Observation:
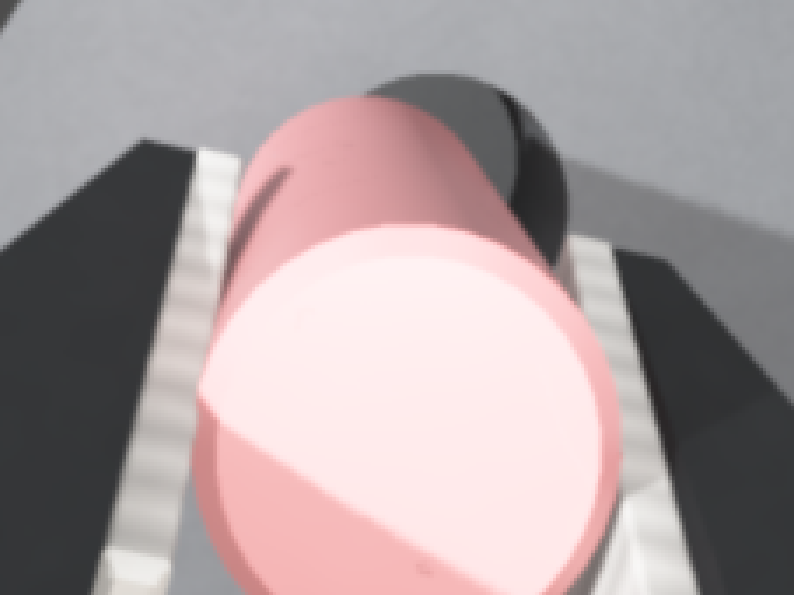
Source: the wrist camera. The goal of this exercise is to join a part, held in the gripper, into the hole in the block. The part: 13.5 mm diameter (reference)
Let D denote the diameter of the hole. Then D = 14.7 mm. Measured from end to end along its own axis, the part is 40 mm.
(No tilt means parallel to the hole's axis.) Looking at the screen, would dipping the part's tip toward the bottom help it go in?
No

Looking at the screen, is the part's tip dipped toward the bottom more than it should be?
Yes

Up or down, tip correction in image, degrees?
Up 2.4°

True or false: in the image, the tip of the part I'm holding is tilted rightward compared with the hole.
True

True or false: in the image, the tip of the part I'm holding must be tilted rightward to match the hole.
False

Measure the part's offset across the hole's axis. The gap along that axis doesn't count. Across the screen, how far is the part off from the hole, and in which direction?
4.0 mm to the left

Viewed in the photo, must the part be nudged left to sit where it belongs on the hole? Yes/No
No
